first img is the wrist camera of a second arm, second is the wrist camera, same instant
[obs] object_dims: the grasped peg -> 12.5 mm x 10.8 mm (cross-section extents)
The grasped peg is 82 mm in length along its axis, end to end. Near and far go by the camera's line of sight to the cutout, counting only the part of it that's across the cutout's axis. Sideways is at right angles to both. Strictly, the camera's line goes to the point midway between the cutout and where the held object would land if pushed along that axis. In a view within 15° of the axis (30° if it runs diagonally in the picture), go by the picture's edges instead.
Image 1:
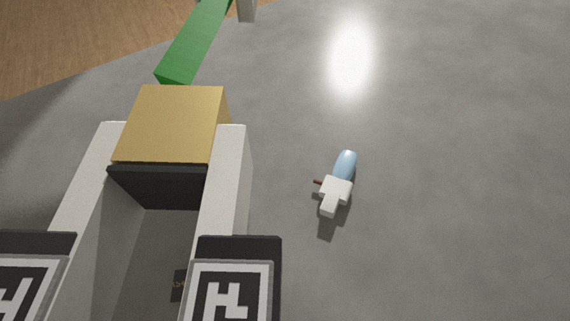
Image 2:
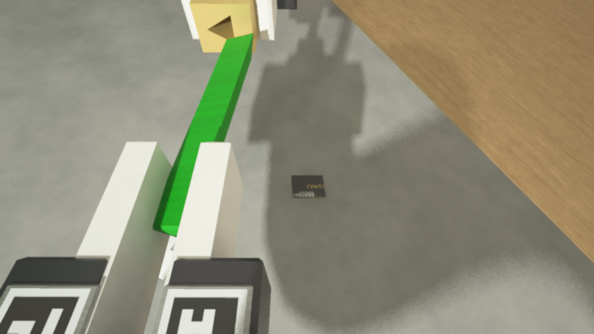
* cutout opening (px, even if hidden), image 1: [192, 110]
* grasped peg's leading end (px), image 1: [170, 88]
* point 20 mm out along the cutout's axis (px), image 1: [204, 70]
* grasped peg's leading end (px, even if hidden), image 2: [244, 42]
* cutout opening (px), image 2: [224, 29]
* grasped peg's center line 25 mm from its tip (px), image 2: [229, 84]
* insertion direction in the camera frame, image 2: [0.00, -0.82, 0.58]
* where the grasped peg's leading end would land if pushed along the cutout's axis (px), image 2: [246, 29]
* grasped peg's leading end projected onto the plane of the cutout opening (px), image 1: [163, 109]
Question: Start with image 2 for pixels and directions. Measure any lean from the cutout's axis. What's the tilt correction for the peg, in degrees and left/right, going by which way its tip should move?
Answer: 5° left
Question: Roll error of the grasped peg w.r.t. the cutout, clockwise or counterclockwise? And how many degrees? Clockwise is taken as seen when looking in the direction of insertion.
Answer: 11° clockwise
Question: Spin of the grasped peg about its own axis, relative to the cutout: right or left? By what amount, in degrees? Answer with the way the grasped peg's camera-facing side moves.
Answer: 11° right
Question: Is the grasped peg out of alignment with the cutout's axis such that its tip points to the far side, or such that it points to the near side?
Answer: near side
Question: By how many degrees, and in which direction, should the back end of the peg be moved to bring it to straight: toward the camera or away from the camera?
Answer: 5°, toward the camera
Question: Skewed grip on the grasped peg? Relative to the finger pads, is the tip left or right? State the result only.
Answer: right
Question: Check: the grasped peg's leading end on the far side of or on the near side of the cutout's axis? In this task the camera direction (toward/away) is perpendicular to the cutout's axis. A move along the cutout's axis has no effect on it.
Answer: near side
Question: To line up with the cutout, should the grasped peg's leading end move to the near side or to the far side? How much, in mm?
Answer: 3.7 mm to the far side
